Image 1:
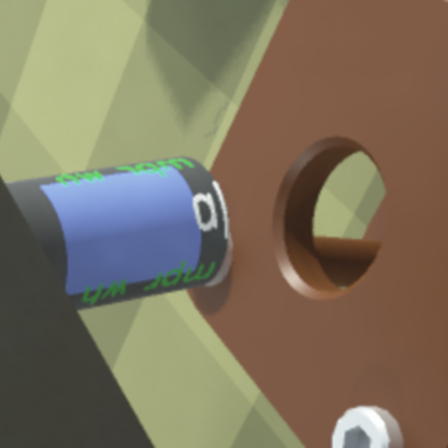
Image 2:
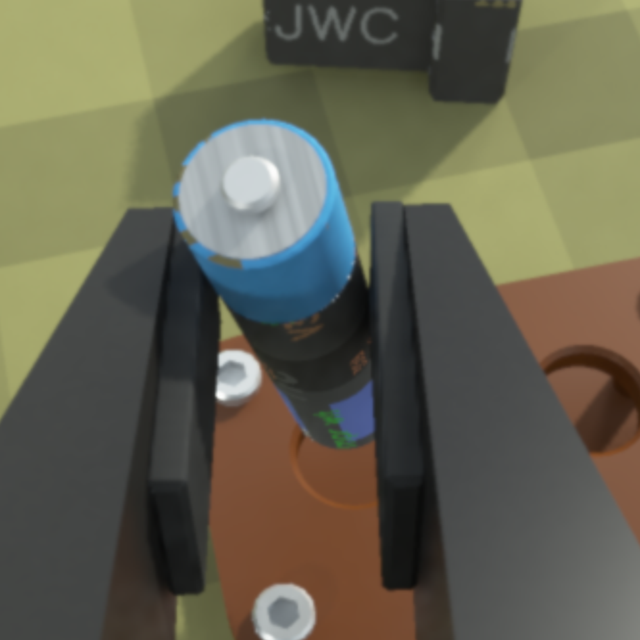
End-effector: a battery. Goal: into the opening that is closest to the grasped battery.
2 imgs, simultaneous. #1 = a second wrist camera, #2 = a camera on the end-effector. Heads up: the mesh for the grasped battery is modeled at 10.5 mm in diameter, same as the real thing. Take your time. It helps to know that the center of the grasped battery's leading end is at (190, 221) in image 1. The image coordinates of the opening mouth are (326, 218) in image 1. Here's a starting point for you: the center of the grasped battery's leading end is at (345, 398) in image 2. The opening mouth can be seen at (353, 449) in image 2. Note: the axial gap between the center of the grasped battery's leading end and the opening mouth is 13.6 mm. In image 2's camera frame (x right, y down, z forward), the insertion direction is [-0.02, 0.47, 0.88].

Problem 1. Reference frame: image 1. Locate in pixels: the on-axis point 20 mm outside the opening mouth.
(127, 200)
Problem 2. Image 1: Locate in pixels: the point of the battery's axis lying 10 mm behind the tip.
(84, 240)
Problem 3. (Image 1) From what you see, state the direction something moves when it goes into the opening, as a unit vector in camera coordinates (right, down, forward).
[0.91, 0.02, 0.42]
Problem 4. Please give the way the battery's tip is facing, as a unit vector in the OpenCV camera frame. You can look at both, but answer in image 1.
[0.90, -0.18, 0.40]
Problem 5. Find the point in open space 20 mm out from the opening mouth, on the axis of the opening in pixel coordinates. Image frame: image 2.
(357, 361)
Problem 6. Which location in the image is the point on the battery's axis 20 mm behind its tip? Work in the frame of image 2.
(312, 324)
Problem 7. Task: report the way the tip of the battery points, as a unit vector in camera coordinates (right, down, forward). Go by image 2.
[0.12, 0.33, 0.94]
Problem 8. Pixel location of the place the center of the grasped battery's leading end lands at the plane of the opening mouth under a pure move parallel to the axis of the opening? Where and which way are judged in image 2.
(344, 454)
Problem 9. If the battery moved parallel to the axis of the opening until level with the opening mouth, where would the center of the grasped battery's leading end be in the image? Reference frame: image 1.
(322, 232)
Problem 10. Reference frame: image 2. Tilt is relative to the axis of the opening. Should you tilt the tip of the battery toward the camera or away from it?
toward
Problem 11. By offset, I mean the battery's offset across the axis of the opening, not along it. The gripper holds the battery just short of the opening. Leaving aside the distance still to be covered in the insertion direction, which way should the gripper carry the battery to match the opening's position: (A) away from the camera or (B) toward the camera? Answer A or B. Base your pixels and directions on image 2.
A
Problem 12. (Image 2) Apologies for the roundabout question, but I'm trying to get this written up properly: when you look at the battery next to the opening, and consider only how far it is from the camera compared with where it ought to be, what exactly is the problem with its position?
It's too close to the camera
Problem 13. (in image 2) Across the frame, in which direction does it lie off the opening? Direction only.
left
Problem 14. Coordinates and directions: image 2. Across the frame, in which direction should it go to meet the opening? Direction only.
right
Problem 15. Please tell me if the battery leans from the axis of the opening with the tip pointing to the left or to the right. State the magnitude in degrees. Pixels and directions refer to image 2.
8 degrees right
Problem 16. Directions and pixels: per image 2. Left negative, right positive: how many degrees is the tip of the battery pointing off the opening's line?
8°
